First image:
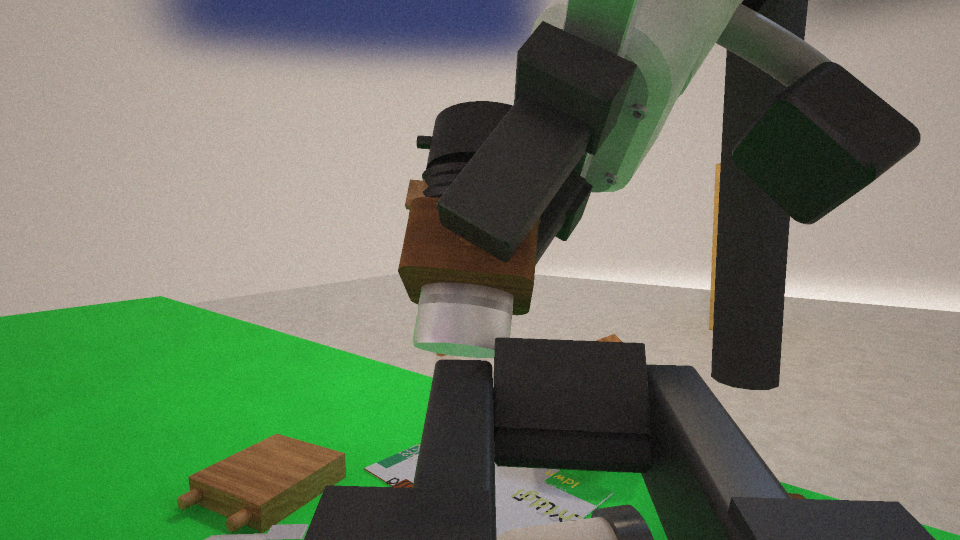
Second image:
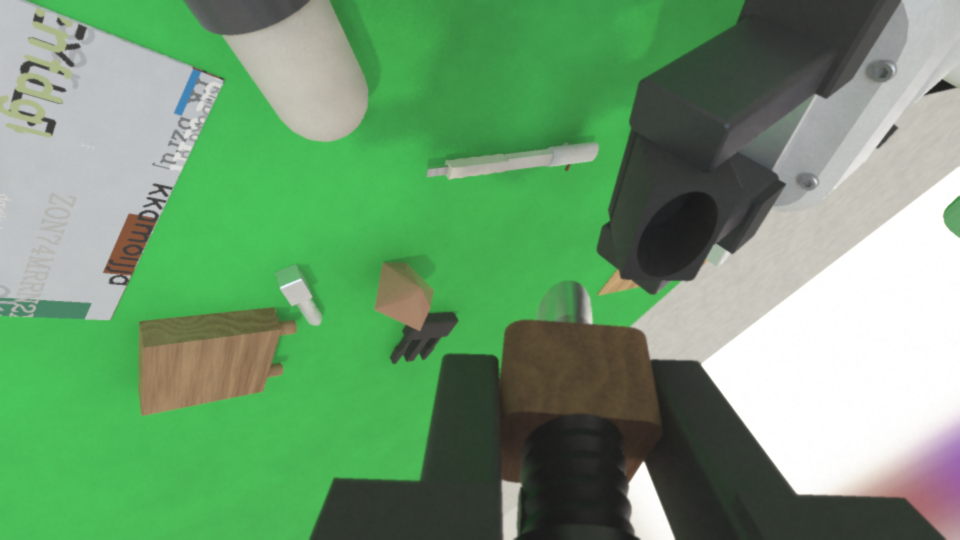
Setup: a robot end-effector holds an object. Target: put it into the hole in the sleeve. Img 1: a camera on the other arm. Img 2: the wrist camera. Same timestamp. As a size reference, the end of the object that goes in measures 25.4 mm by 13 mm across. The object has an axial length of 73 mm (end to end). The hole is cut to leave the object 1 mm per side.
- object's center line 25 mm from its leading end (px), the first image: [471, 263]
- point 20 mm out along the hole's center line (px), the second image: [697, 316]
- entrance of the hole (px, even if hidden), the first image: [564, 350]
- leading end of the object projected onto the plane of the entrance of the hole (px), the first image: [458, 364]
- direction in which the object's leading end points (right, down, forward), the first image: [-0.12, 0.91, -0.40]
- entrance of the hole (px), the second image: [675, 238]
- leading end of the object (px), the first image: [459, 350]
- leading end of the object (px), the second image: [562, 311]
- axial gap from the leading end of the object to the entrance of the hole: 4 mm
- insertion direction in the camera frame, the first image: [-0.05, 0.93, -0.37]
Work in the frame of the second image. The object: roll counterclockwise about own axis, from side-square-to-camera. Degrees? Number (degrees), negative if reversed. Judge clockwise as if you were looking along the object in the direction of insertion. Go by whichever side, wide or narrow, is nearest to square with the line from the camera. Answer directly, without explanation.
-10
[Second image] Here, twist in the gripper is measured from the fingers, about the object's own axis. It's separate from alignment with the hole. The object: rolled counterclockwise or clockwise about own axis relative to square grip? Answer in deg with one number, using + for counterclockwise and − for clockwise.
-1
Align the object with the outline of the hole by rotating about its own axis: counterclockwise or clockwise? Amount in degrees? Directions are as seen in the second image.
1 degree counterclockwise
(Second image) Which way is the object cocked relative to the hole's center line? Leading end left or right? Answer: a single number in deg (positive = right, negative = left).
1
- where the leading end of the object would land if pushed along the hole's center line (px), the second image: [561, 299]
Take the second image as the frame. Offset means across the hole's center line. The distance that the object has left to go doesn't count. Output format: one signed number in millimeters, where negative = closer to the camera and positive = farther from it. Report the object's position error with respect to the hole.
16
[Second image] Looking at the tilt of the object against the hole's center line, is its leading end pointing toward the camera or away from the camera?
away
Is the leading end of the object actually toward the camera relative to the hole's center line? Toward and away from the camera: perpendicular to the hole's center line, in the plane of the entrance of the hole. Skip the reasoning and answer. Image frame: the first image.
no
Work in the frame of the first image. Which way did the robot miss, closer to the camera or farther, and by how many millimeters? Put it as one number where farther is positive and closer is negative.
+21 mm
